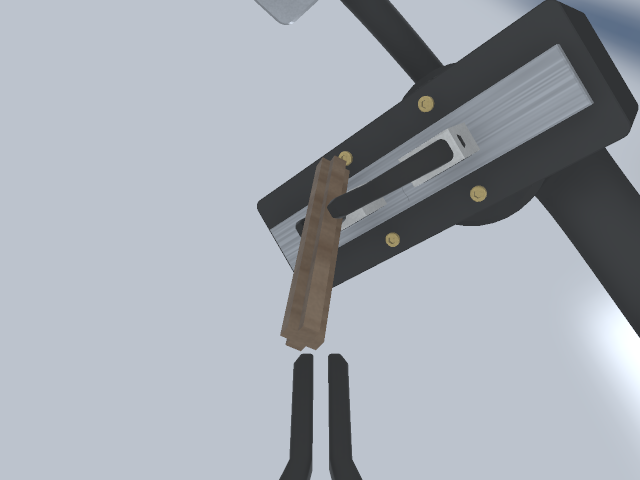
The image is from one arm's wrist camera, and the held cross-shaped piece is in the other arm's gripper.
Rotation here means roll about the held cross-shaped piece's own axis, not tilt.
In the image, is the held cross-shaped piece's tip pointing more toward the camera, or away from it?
toward
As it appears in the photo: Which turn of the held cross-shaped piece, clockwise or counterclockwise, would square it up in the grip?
clockwise
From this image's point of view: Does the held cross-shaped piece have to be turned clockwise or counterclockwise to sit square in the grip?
clockwise
